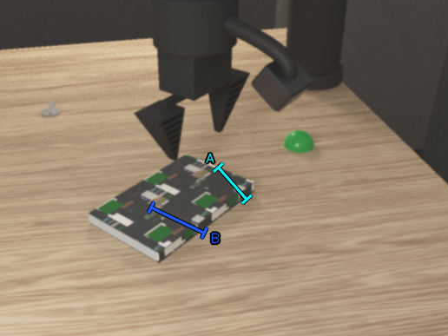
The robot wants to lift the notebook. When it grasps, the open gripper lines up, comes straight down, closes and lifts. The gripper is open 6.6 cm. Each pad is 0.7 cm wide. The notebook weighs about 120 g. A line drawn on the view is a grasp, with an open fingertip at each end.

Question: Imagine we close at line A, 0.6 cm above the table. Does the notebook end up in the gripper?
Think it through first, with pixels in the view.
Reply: Open fingertips: (218, 167) and (246, 199)
Way in: clear.
The fingers overlap it by 0.6 cm from their tips.
They meet a corner or a slope.
That's too steep for friction to hold.
Answer: No.
